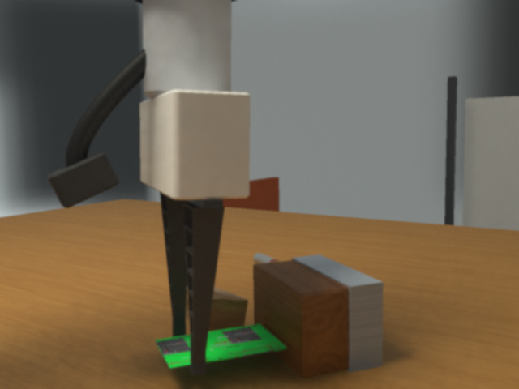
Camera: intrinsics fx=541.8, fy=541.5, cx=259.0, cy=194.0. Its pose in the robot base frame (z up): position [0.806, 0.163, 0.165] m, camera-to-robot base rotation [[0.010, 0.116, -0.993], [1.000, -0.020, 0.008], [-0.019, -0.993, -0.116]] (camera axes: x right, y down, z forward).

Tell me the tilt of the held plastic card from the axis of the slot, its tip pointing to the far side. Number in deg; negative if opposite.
-0.1

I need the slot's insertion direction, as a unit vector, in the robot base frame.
[-0.36, 0.93, 0.00]

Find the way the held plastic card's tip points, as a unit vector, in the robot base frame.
[-0.35, 0.94, 0.00]

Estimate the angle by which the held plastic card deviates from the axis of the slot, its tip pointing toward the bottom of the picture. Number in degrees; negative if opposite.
+0.2

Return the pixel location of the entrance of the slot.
(276, 334)

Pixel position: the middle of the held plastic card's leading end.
(272, 335)

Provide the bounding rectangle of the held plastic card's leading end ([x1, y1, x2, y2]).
[260, 324, 286, 348]

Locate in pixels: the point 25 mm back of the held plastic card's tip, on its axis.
(242, 340)

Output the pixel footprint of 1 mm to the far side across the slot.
0.5

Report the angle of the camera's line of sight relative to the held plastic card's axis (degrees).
69.2

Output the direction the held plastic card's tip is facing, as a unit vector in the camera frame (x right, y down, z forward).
[0.93, -0.06, 0.36]

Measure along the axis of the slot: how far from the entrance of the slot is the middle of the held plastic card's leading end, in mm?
3.2 mm

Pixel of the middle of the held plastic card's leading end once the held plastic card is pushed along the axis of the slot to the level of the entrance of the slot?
(276, 334)

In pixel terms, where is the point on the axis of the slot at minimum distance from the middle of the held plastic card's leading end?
(272, 335)

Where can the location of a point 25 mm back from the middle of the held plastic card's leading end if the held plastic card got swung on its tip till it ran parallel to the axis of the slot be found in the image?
(242, 340)

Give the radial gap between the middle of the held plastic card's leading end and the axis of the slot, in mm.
0.1

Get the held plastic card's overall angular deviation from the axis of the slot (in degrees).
0.2
